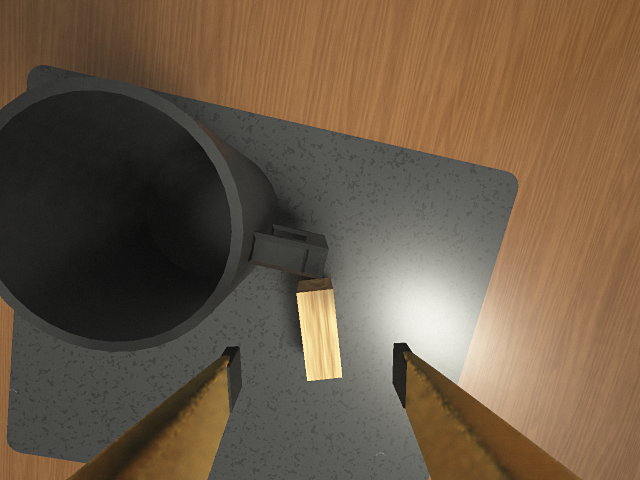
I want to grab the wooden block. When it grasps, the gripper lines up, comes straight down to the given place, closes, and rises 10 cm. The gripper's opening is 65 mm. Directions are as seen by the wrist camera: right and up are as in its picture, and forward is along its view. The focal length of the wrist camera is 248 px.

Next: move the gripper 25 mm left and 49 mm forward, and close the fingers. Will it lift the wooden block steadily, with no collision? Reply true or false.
false

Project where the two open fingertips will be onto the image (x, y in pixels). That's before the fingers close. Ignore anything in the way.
[225, 326] and [329, 324]

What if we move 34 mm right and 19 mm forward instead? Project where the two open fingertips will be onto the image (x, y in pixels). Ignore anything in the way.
[319, 347] and [447, 345]
